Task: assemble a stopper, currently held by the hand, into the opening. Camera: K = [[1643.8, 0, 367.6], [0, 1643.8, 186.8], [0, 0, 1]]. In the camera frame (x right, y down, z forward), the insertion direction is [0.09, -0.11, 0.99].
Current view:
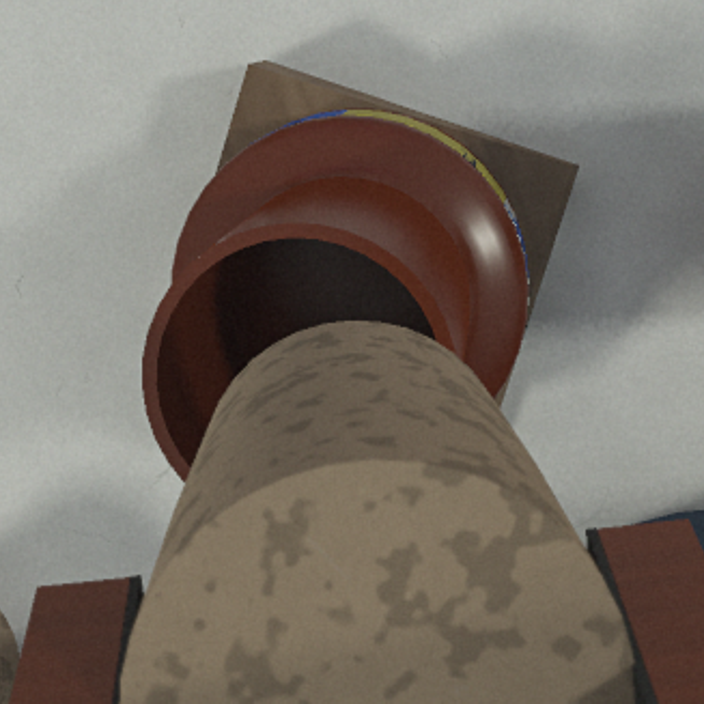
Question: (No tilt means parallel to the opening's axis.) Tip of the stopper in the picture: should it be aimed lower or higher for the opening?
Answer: lower

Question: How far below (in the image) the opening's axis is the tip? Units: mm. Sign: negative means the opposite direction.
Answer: 1

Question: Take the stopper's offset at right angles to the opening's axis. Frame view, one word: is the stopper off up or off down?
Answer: down

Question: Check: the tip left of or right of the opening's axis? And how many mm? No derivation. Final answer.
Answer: Right, 9 mm

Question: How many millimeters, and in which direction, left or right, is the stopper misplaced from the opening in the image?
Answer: 9 mm, right

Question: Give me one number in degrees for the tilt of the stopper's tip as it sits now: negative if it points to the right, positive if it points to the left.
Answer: +7°

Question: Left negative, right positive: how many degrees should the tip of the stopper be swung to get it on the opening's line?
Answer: 7°
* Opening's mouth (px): [298, 380]
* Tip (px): [356, 470]
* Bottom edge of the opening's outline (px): [299, 520]
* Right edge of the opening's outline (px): [442, 383]
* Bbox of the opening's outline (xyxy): [157, 238, 442, 520]
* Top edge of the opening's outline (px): [297, 238]
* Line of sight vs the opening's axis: 15°
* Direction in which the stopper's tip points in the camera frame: [-0.04, -0.15, 0.99]
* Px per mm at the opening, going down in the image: 9.1
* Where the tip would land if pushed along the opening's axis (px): [382, 394]
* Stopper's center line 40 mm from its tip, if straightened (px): [297, 641]
